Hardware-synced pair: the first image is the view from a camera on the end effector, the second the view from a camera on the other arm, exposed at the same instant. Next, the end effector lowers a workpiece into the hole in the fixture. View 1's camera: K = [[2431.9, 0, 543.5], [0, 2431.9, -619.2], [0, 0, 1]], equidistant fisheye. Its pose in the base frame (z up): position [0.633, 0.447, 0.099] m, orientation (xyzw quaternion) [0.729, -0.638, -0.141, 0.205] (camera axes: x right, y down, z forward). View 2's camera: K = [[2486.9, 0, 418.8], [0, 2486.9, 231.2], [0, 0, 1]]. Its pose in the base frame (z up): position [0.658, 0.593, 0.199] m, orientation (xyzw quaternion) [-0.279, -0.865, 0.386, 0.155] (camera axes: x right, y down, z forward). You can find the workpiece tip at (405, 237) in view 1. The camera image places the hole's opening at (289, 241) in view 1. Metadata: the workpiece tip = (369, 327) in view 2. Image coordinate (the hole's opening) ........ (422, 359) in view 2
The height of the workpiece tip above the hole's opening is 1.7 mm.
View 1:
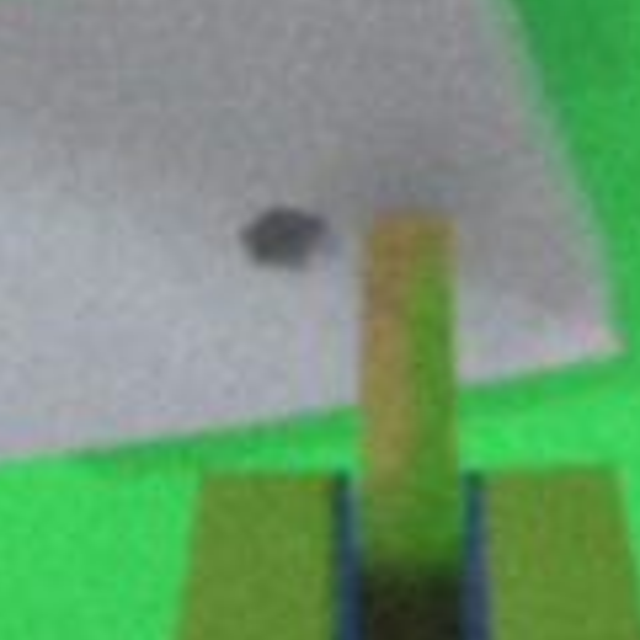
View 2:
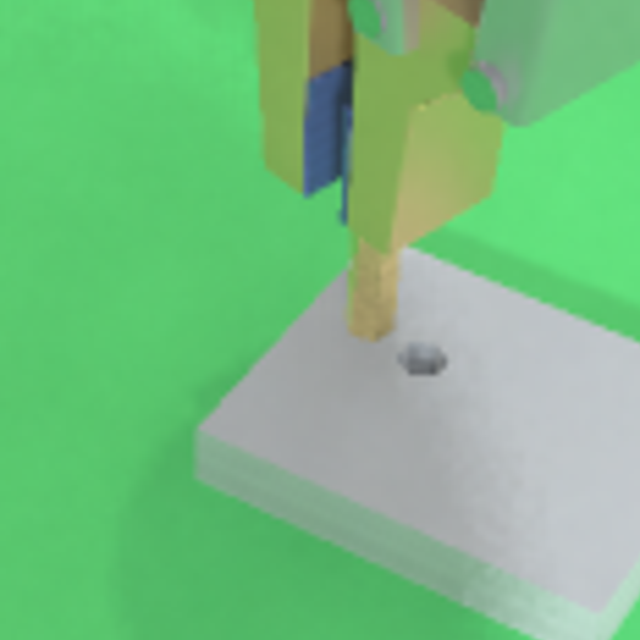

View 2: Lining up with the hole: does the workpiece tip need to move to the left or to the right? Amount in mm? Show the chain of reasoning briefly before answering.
Tip at (369, 327), hole at (422, 359)
Gap along the axis ≈ 1.7 mm
Pushed straight in, it lands at (368, 338)
Its miss has a component of 55.3 px to the left
Scale that way ≈ 8.99 px/mm
Offset = 55.3 / 8.99 = 6.2 mm
Final answer: 6.2 mm right
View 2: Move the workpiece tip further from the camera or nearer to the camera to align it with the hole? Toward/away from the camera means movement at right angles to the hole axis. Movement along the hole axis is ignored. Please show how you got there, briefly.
View 2: tip at (369, 327), hole at (422, 359)
View 1: tip at (405, 237), hole at (289, 241)
Let g be the gap along the axis, d the offset away from view 2's camera, and s the offset to the right in view 2
s ≈ -6.1 mm
In view 2 it looks 3.1 mm out along the axis: 0.72 g + 0.69 d + 0.01 s = 3.1
In view 1 it looks 6.3 mm across the axis (right is positive): 0.73 d - 0.68 s = 6.3
Solving: g = 1.6 mm, d = 2.9 mm
Final answer: nearer
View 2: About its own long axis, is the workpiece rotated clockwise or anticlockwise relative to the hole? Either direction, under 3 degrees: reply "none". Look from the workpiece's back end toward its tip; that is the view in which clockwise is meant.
clockwise
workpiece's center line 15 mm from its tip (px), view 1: (407, 458)
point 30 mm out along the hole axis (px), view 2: (438, 149)
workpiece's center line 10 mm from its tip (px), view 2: (375, 259)
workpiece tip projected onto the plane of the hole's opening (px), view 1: (404, 214)
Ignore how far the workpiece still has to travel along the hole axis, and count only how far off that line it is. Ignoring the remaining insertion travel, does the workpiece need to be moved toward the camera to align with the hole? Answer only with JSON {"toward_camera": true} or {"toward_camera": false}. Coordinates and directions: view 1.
{"toward_camera": false}
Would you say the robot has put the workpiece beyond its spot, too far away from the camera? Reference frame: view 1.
No
